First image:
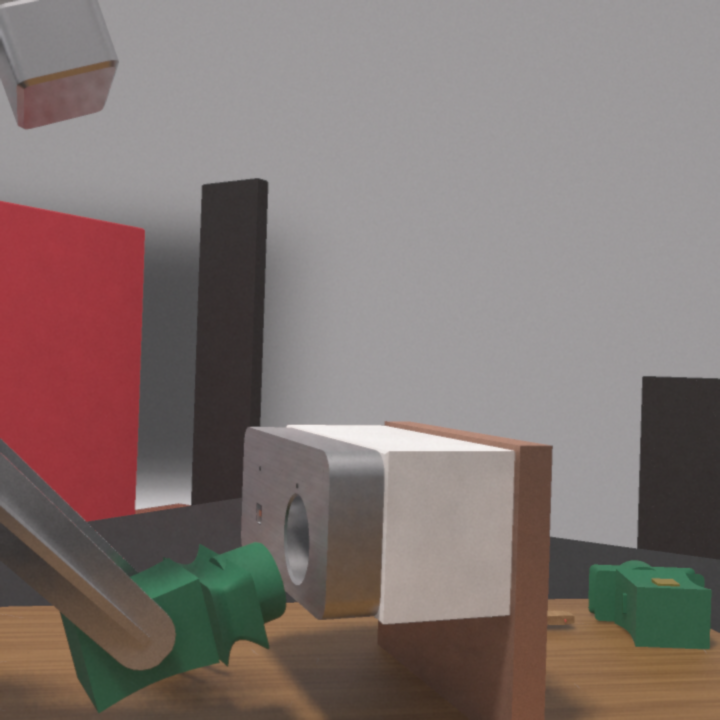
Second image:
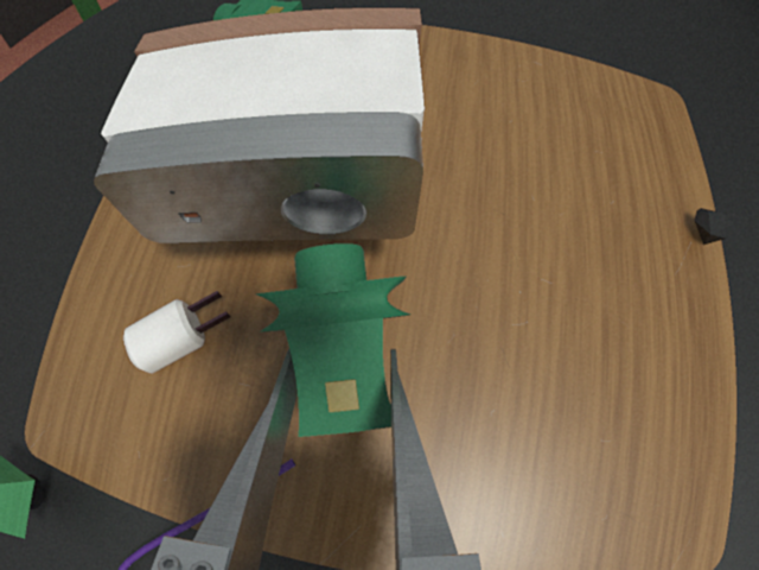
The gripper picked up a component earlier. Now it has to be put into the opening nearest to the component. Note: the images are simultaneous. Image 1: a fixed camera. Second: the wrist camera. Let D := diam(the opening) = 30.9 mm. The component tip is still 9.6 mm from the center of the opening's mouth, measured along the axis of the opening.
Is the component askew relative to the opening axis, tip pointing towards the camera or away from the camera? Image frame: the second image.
Towards

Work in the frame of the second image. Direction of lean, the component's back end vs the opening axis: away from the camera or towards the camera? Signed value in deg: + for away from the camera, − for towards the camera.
15

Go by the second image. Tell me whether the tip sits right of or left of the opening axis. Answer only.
Right

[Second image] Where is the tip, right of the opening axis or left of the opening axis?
Right

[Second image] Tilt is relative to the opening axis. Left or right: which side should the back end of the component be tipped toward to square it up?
Left

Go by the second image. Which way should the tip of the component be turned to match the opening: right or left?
Right

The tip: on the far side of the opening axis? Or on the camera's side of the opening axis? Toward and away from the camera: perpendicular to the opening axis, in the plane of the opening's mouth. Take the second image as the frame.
Far side

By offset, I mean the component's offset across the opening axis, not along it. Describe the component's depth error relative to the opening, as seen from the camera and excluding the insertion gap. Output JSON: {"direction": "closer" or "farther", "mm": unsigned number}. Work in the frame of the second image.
{"direction": "farther", "mm": 13.4}
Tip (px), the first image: (269, 578)
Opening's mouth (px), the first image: (296, 538)
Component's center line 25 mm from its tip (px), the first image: (204, 603)
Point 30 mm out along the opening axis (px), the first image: (214, 541)
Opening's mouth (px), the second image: (323, 213)
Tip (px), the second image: (328, 251)
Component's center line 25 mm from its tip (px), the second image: (335, 313)
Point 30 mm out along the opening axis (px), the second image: (318, 286)
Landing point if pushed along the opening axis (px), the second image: (329, 230)
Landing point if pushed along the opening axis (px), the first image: (295, 577)

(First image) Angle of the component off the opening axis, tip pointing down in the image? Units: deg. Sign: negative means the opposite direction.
-17

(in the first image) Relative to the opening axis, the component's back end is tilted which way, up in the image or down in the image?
Down
